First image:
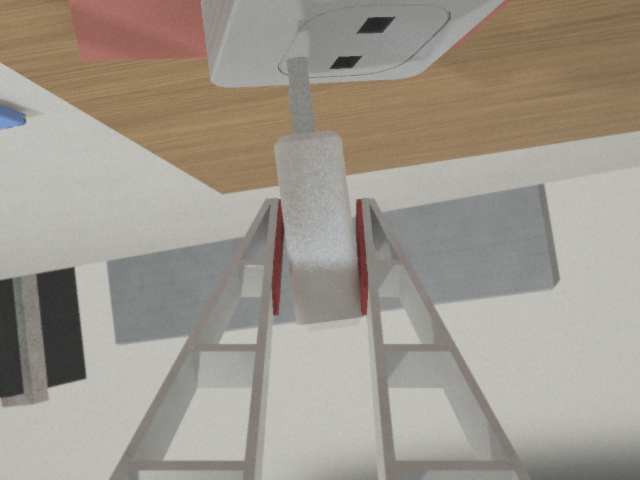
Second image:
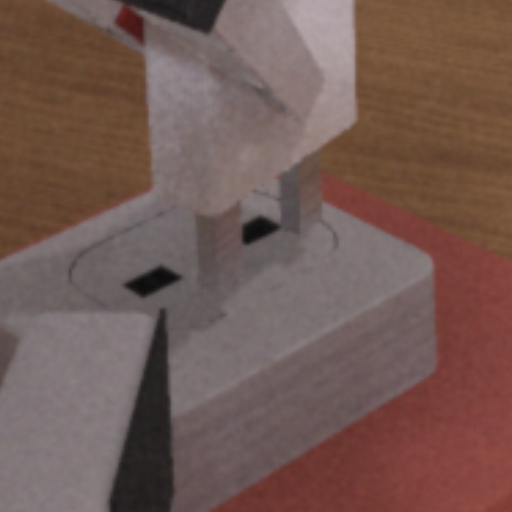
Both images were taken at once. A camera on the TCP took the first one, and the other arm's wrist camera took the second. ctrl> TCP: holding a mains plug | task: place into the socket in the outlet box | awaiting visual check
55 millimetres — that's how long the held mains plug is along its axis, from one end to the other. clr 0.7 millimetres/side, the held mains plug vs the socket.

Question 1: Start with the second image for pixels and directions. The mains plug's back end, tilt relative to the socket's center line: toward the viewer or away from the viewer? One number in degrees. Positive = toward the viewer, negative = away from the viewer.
-2
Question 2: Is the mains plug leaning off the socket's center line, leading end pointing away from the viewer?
no
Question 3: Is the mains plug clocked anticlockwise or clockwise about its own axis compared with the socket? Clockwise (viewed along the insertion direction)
anticlockwise
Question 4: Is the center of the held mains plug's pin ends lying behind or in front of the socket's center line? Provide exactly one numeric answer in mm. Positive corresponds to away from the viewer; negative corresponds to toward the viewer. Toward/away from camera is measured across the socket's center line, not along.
-12.7
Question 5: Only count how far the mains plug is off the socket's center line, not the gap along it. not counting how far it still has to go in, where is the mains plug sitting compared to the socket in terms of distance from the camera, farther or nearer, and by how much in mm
nearer, 12.7 mm
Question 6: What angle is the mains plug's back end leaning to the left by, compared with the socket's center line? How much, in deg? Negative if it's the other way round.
-2
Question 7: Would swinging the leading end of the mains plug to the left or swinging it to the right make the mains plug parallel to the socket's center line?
right
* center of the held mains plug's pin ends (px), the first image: [296, 76]
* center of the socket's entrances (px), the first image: [359, 45]
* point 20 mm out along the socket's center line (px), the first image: [372, 130]
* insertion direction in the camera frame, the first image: [-0.14, -0.99, 0.08]
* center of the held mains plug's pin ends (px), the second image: [262, 254]
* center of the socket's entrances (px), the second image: [204, 255]
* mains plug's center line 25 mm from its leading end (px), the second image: [257, 114]
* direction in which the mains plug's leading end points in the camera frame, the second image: [0.01, 0.94, 0.35]
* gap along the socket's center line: 6.6 mm
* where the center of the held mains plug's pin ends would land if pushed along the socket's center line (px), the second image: [265, 289]
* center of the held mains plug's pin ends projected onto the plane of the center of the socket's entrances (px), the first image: [292, 47]
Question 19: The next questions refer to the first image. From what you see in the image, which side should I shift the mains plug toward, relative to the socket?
The right
